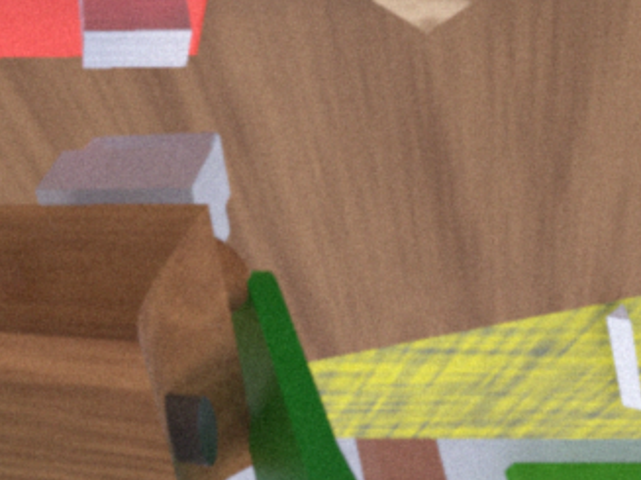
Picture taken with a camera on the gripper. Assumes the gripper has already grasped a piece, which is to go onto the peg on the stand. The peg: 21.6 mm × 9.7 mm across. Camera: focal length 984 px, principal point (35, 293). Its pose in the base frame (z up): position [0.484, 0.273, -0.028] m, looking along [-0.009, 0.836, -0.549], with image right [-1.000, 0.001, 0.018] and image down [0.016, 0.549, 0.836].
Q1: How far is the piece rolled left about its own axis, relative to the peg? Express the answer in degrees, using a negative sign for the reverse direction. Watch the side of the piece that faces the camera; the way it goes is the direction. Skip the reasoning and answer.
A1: 20

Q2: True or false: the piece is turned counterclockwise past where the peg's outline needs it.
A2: True

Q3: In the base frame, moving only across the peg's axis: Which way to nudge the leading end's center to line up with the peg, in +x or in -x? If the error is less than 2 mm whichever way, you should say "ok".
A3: +x

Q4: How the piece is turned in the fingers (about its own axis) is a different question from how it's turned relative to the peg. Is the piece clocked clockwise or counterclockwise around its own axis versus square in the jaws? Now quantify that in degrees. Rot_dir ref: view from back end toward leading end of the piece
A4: 16 deg counterclockwise

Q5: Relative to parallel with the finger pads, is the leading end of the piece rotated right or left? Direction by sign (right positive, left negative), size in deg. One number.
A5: 24

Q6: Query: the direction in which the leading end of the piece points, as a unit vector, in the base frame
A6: [-0.41, 0.23, -0.88]

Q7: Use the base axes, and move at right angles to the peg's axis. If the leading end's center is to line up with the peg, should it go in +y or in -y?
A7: -y

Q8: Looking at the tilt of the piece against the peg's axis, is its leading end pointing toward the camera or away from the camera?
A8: Away

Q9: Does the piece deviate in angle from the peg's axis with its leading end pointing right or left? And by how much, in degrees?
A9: 21 deg right

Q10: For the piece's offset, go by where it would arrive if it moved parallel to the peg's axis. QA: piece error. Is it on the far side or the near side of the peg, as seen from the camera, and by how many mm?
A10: Far side, 5.1 mm

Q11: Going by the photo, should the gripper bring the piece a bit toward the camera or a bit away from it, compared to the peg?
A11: A bit toward the camera, 5.1 mm.

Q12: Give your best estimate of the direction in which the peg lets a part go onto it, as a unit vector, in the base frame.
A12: [0.00, 0.00, -1.00]

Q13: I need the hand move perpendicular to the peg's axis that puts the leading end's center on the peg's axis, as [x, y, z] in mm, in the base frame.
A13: [2.9, -4.7, 0.0]
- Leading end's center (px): (159, 166)
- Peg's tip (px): (136, 49)
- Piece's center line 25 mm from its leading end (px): (116, 241)
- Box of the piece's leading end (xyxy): [90, 131, 231, 197]
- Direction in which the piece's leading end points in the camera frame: [0.39, -0.62, 0.68]

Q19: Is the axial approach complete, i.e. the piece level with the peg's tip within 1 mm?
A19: No
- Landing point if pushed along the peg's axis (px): (148, 65)
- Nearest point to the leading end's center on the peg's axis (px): (147, 150)
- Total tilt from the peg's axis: 28 deg
